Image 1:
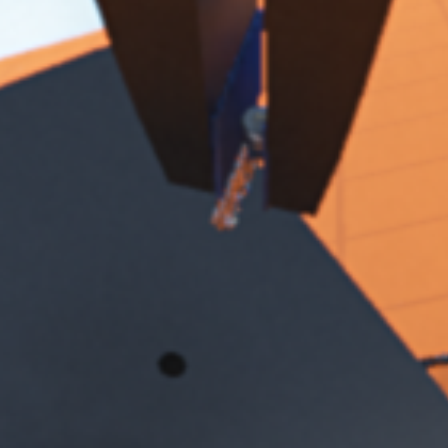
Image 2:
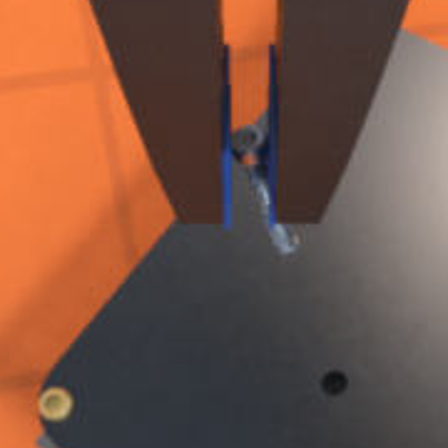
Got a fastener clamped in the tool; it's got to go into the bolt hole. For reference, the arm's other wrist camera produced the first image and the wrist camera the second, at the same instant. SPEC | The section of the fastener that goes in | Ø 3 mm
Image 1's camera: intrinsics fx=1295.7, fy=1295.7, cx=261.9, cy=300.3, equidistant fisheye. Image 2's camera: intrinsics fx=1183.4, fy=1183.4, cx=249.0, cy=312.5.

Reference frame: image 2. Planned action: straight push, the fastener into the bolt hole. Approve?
No. Tilt the fastener's rear end 7 deg closer to the camera, pivoting on its tip. Shift the fastener 3.1 mm closer to the camera. Then push it straight in.
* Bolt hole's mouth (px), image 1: (172, 364)
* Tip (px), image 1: (222, 219)
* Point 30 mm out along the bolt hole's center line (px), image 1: (204, 252)
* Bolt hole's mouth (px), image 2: (334, 383)
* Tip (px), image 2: (287, 244)
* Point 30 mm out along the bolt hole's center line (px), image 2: (309, 302)
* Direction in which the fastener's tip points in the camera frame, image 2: [0.24, 0.52, 0.82]
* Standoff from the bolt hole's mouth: 41.9 mm
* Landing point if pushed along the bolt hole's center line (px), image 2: (326, 367)
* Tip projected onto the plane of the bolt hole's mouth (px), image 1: (173, 383)

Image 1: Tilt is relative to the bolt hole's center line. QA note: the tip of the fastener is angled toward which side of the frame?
Left
